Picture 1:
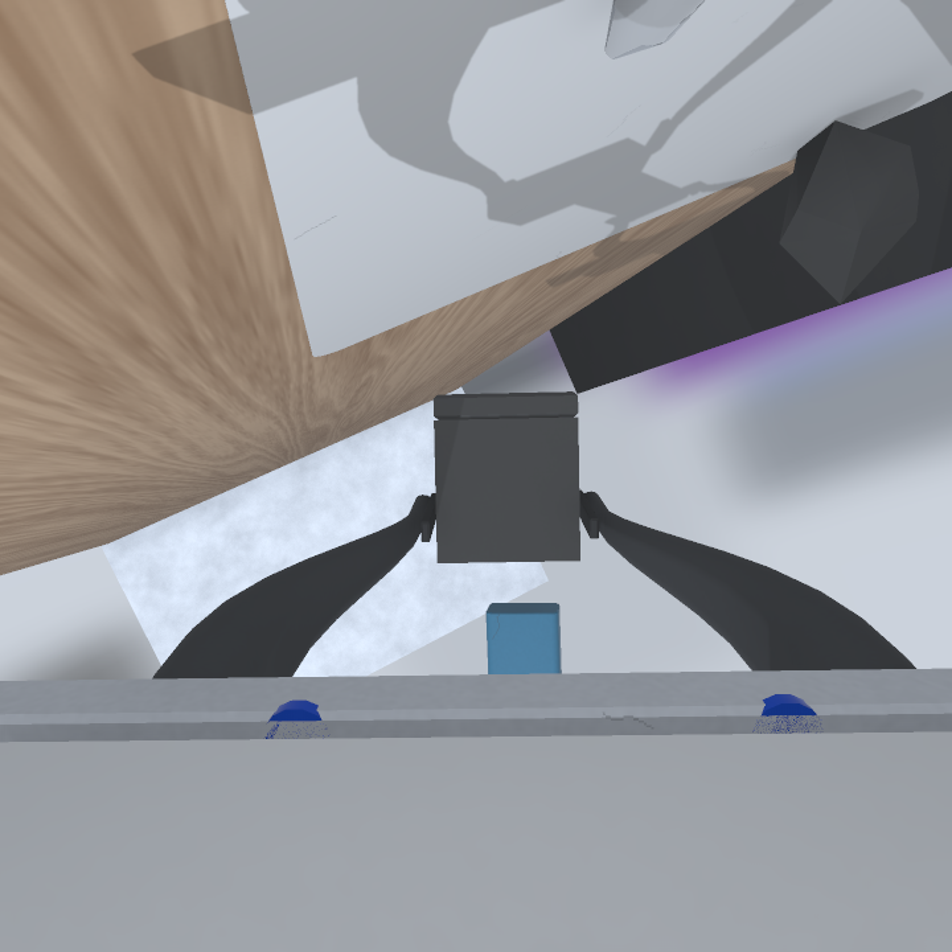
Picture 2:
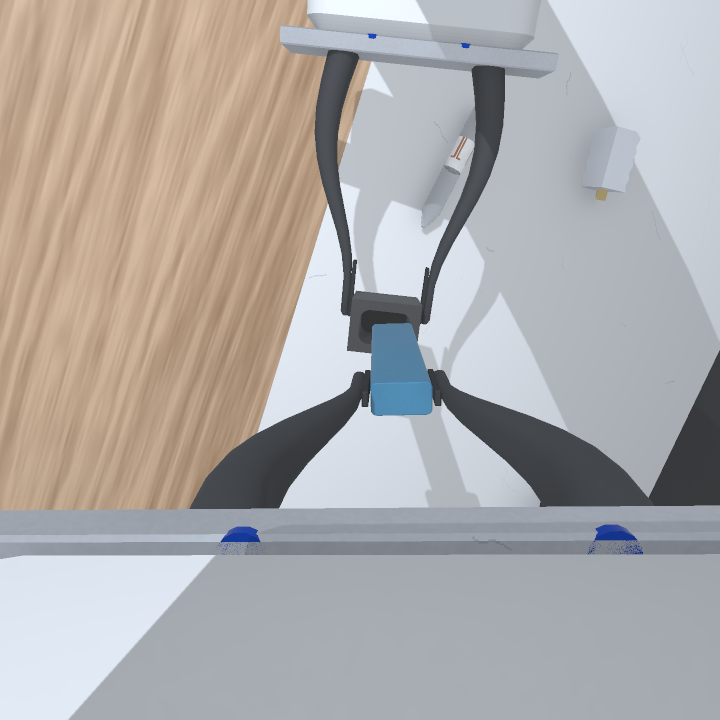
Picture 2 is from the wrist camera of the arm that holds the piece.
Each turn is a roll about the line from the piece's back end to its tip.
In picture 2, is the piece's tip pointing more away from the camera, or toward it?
away
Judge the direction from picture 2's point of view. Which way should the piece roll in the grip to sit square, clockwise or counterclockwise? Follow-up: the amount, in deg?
0°
